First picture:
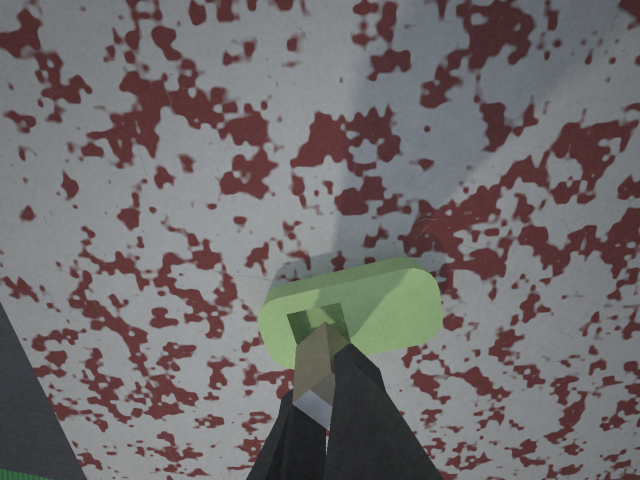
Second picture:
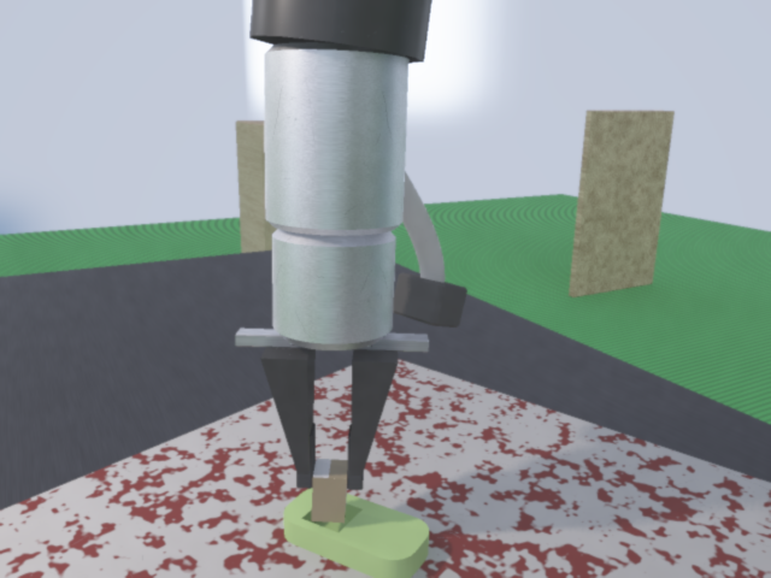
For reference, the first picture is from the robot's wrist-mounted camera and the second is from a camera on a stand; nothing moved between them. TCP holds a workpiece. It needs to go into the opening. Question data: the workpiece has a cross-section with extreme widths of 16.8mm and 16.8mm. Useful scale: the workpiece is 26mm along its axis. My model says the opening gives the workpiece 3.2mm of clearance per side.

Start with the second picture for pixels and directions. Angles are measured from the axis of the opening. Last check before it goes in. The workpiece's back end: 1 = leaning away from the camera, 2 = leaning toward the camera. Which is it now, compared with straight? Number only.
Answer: 2
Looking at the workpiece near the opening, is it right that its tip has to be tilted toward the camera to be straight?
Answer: Yes
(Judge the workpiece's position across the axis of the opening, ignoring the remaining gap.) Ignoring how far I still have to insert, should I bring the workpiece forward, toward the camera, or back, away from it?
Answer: I should bring it back.
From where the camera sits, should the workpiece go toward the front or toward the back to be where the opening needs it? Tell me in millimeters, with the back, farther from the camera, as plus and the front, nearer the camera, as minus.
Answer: +4.0 mm
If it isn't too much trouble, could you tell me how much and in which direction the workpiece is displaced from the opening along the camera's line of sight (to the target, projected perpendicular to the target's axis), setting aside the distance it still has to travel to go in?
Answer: 4.0 mm toward the camera
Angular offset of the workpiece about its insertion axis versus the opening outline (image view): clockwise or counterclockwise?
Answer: counterclockwise
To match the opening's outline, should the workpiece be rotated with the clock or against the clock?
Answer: with
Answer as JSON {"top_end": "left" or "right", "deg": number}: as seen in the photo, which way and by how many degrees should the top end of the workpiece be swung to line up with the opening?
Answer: {"top_end": "left", "deg": 3}
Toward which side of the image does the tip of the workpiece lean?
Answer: Left
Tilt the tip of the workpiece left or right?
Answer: Right
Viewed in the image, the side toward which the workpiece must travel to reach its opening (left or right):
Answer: Right
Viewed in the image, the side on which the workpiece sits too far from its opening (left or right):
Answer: Left
